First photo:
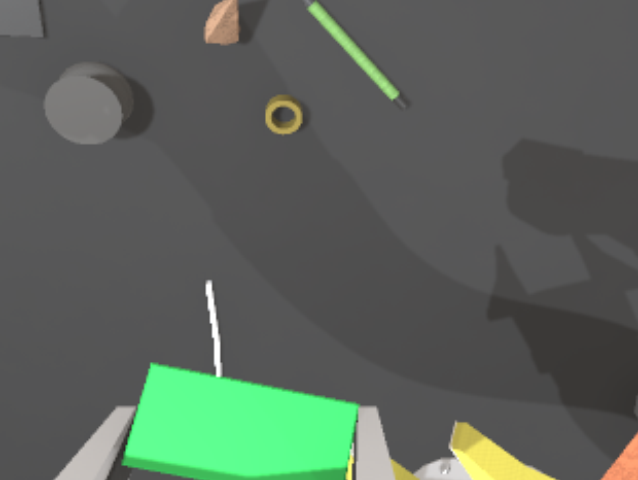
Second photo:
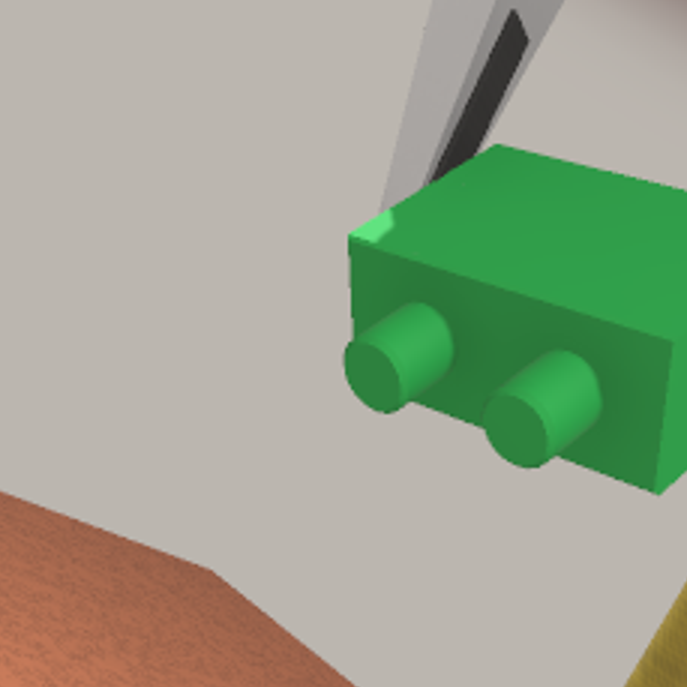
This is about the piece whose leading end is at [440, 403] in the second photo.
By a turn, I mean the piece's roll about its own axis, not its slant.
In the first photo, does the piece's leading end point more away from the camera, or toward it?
away

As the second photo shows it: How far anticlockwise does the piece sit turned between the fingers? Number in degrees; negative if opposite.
10

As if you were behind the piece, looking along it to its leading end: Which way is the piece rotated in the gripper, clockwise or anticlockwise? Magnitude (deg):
clockwise, 10°
